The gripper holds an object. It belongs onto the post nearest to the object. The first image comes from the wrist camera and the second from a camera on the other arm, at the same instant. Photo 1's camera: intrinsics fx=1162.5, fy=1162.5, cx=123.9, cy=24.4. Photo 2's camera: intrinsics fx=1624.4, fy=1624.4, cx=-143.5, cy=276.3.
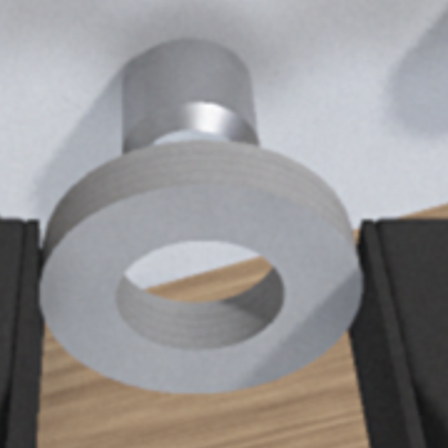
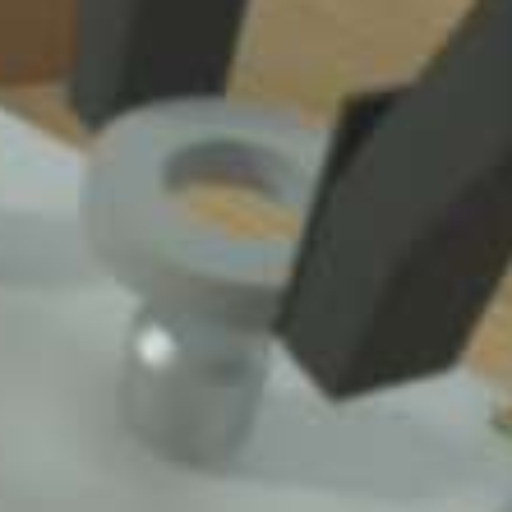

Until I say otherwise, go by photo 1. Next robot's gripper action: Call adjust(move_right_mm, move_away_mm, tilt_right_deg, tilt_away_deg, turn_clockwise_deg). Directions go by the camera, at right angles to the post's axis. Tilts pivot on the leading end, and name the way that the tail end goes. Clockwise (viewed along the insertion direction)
adjust(0.0, 0.0, 0, 0, 0)
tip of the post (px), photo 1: (191, 168)
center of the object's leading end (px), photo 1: (197, 250)
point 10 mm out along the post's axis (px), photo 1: (196, 236)
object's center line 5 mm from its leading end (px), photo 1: (199, 289)
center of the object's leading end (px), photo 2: (230, 234)
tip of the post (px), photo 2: (206, 321)
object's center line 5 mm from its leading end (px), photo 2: (240, 195)
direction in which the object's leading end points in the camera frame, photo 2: [-0.07, 0.77, 0.63]
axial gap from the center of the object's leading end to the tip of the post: 11.8 mm
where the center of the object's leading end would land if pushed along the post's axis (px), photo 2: (206, 321)
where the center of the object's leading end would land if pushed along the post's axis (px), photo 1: (191, 167)
